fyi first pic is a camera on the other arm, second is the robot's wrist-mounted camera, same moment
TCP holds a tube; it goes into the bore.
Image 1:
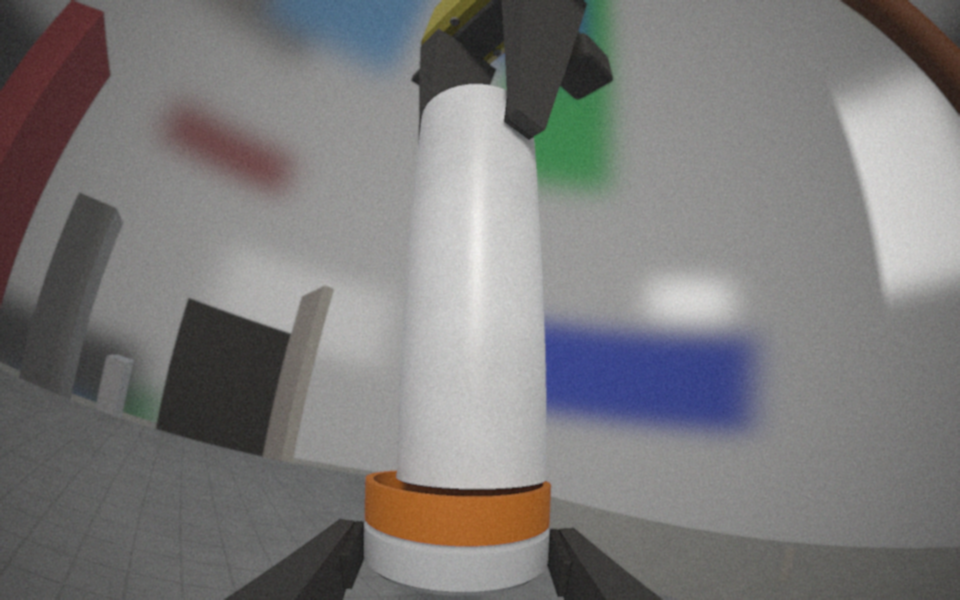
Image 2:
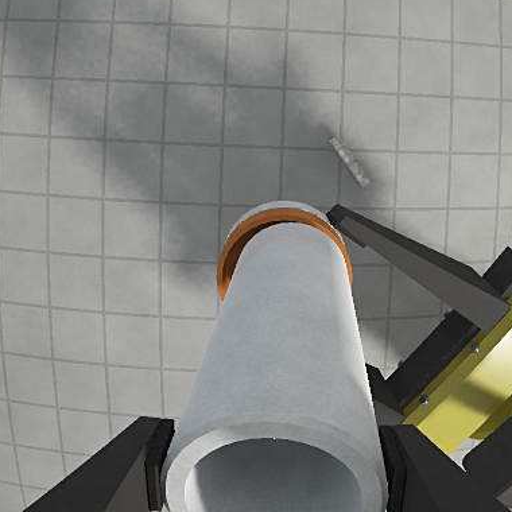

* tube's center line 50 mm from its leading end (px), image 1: (473, 300)
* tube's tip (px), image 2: (291, 275)
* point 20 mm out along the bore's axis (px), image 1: (461, 408)
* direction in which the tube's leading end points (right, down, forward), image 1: [-0.01, 0.95, -0.31]
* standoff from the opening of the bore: 1 mm
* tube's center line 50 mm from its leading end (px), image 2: (286, 336)
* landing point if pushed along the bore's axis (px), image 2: (291, 274)
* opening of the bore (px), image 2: (284, 280)
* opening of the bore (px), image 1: (458, 481)
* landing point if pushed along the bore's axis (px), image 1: (471, 482)
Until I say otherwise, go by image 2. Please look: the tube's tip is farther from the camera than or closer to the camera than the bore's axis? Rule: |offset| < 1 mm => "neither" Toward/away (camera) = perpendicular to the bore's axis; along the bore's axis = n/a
closer
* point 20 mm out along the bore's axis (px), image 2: (284, 301)
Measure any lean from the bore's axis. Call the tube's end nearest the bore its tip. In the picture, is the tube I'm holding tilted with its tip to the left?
No
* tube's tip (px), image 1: (471, 478)
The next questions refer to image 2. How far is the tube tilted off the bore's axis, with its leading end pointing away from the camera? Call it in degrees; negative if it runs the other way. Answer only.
+0.2
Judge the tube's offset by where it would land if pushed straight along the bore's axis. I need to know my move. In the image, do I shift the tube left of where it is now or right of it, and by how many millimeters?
Left of it, 3 mm
